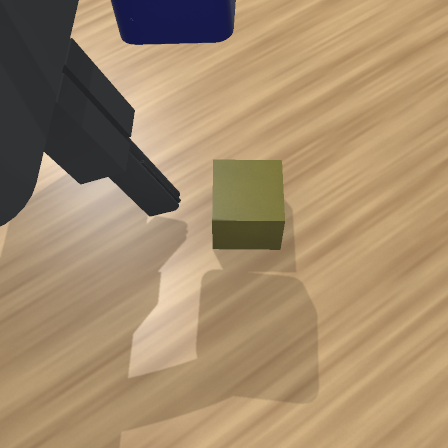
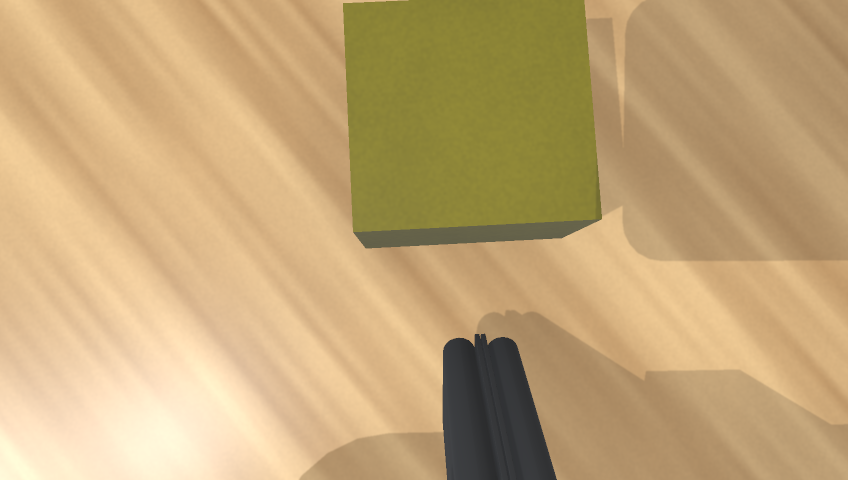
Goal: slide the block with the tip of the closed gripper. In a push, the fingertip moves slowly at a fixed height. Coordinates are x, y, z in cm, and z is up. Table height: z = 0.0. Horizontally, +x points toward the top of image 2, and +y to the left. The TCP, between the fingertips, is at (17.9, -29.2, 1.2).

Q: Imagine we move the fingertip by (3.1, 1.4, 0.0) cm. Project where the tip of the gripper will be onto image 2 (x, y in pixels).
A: (392, 184)

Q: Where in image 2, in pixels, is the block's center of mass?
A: (463, 133)

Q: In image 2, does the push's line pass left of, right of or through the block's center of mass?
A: Left of it

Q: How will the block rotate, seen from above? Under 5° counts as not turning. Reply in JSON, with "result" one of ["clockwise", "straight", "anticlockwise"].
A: {"result": "clockwise"}

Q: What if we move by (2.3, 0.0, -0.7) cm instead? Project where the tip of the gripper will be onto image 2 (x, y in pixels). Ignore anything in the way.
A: (473, 236)

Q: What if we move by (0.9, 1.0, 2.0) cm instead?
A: (414, 323)
